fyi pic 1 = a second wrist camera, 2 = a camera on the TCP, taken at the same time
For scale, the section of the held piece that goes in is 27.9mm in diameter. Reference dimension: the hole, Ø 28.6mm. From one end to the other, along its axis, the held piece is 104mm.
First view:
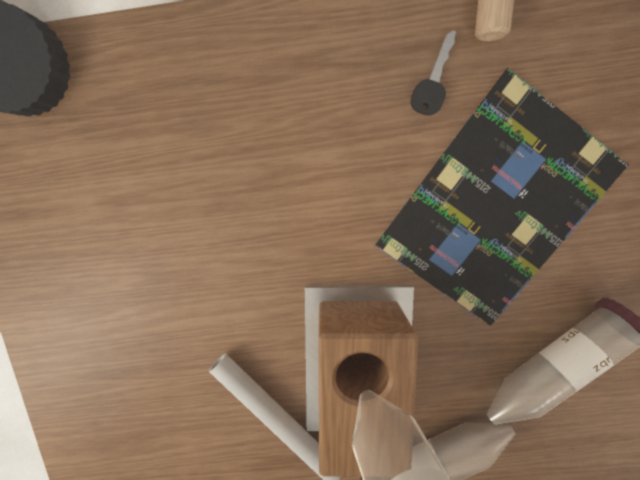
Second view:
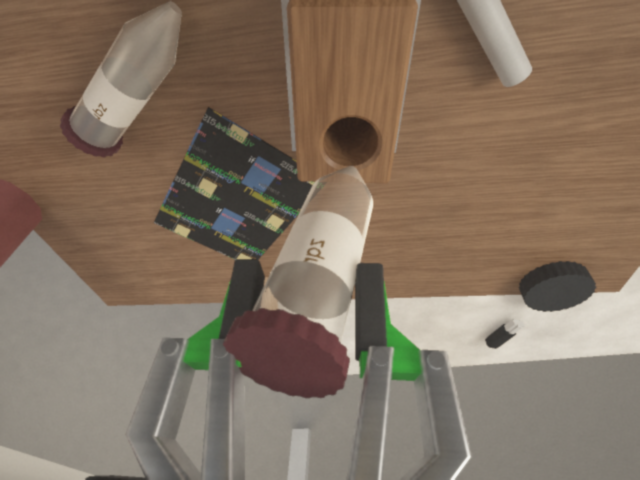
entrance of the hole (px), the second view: (350, 145)
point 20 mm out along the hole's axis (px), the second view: (350, 167)
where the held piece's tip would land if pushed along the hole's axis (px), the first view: (362, 373)
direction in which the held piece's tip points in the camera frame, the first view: [-0.17, -0.27, 0.95]
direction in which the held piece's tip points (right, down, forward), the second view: [0.25, -0.65, 0.72]
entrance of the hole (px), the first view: (362, 379)
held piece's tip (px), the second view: (350, 172)
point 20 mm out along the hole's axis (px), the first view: (367, 403)
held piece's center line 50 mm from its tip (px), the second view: (327, 238)
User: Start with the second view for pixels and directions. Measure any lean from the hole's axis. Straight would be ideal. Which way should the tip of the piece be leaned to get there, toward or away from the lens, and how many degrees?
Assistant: Toward the lens, 5°
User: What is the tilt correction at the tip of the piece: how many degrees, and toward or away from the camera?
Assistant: 5° toward the camera
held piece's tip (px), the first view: (366, 396)
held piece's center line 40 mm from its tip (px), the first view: (400, 470)
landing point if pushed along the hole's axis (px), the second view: (350, 150)
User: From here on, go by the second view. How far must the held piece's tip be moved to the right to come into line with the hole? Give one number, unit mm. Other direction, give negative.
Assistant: -0.1
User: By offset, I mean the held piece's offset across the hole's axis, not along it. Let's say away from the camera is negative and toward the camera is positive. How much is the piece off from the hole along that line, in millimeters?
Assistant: -3.4 mm
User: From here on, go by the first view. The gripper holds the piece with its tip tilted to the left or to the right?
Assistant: The tip is tilted to the left.
